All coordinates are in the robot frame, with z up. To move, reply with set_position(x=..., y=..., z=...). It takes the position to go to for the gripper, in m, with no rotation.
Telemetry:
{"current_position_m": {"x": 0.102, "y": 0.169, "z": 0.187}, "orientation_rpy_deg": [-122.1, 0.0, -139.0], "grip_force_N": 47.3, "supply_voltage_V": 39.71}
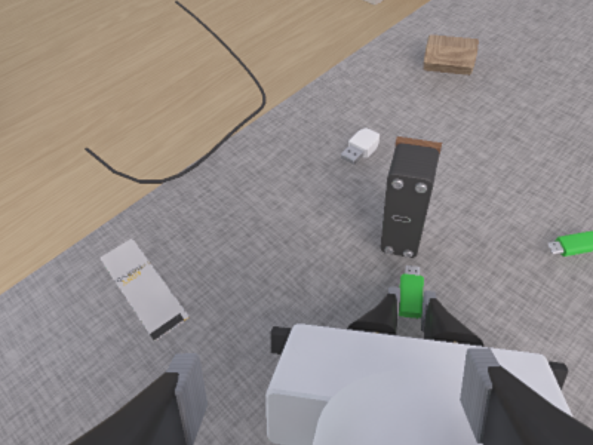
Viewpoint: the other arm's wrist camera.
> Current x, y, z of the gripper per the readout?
{"x": 0.102, "y": 0.169, "z": 0.187}
